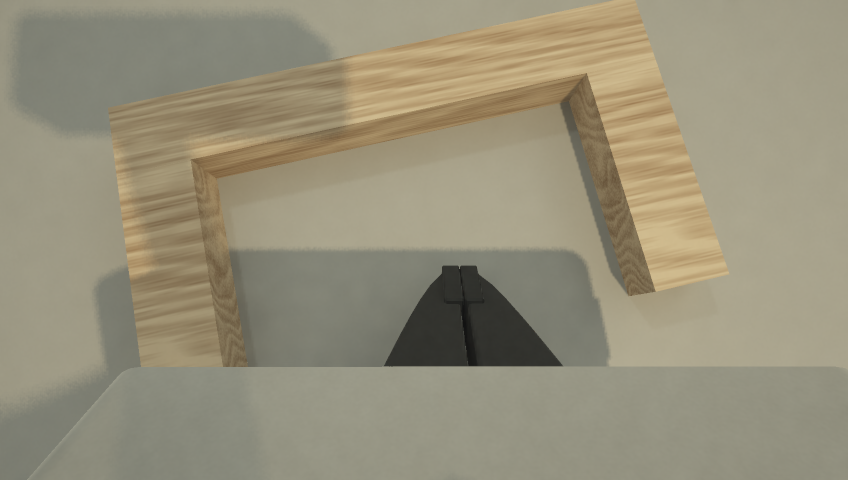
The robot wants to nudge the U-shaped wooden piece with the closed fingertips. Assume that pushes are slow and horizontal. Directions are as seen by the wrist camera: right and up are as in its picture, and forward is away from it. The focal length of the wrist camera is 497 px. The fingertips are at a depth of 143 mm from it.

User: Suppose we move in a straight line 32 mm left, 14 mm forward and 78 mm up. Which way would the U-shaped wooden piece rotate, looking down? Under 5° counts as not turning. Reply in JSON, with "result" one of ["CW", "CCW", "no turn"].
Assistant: {"result": "no turn"}

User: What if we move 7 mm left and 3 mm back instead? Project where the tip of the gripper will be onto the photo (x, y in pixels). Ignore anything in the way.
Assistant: (436, 294)
